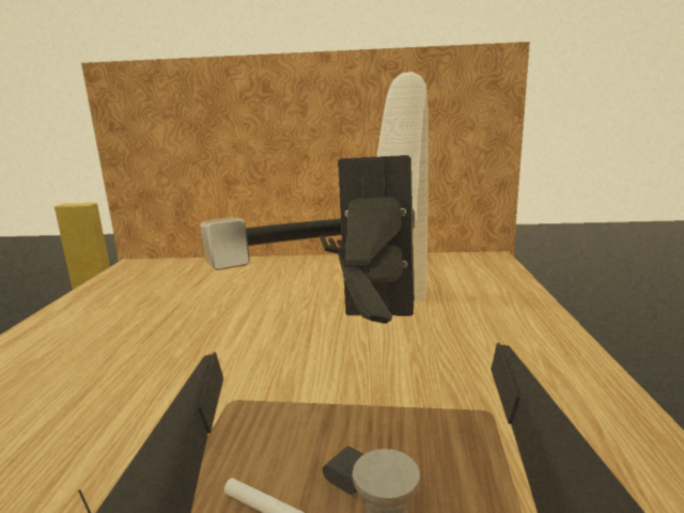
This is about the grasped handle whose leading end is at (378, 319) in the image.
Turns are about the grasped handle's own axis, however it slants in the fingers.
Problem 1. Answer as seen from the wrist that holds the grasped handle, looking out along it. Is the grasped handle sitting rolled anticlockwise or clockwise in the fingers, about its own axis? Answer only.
anticlockwise
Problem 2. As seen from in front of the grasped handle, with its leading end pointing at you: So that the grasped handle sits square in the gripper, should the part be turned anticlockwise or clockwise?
anticlockwise
